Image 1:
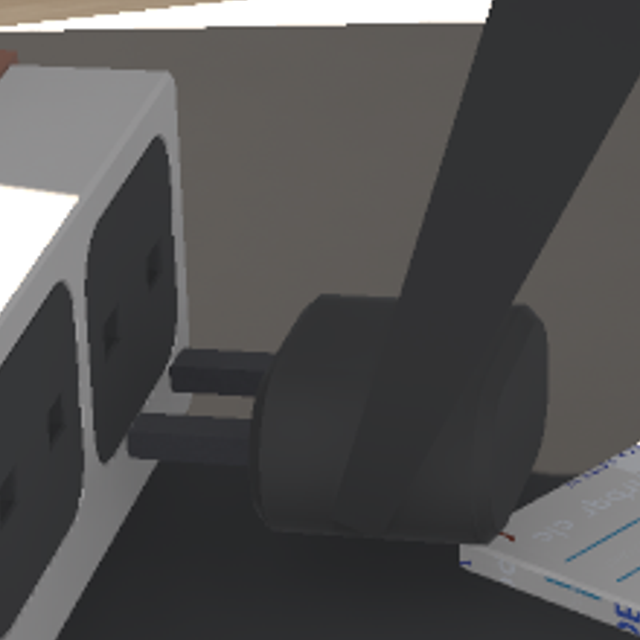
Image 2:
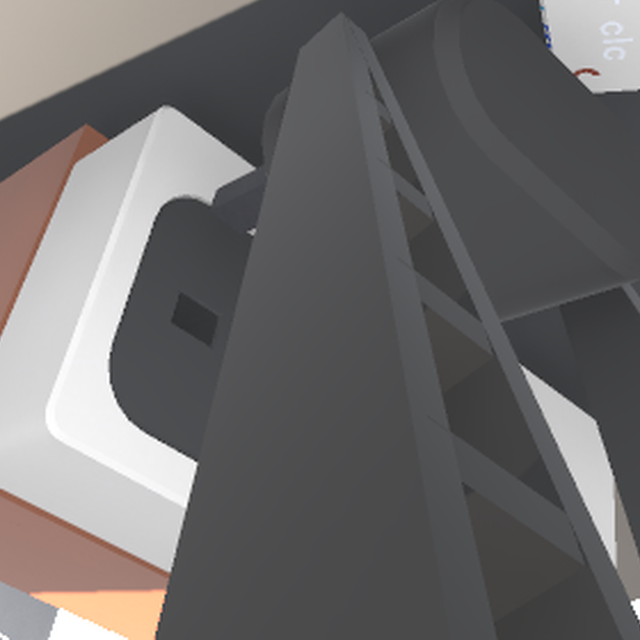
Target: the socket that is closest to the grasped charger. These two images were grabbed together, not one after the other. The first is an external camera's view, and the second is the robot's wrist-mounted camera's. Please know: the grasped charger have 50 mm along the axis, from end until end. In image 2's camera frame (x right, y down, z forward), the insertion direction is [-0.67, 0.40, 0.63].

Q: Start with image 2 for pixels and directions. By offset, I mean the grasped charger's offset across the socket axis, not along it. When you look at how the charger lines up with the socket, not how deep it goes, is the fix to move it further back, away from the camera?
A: No
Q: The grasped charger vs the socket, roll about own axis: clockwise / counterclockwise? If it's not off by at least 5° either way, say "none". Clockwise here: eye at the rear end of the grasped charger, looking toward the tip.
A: none
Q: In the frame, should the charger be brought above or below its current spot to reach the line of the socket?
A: Below
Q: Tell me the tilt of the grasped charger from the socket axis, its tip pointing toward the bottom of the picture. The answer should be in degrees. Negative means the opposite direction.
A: -1
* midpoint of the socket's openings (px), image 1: [133, 298]
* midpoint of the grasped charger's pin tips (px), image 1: [153, 401]
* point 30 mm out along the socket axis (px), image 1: [351, 311]
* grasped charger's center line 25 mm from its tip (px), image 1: [332, 412]
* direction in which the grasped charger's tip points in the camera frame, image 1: [-0.93, -0.06, 0.36]
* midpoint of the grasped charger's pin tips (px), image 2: [280, 253]
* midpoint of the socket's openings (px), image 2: [256, 356]
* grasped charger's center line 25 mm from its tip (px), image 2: [406, 199]
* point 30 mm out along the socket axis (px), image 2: [418, 298]
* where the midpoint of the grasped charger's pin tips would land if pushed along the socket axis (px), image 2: [273, 256]
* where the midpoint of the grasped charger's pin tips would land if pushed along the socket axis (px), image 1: [142, 401]
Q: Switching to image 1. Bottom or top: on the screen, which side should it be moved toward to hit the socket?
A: top
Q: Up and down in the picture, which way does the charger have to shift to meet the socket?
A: Up
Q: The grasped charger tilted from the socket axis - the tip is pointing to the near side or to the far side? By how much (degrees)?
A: far side, 1°
